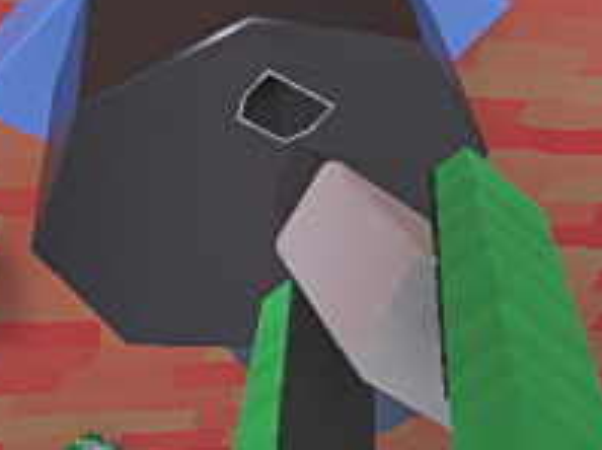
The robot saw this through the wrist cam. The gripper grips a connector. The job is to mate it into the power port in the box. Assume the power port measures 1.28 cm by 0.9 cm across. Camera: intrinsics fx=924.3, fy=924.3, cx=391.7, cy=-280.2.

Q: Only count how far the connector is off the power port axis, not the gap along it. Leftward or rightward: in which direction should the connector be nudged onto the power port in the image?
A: Leftward

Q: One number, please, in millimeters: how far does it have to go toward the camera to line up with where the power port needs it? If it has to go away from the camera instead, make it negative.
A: -2 mm

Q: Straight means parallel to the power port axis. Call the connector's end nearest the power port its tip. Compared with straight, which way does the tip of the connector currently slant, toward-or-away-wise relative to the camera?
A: Away from the camera

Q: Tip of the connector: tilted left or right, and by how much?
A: Left by 15°
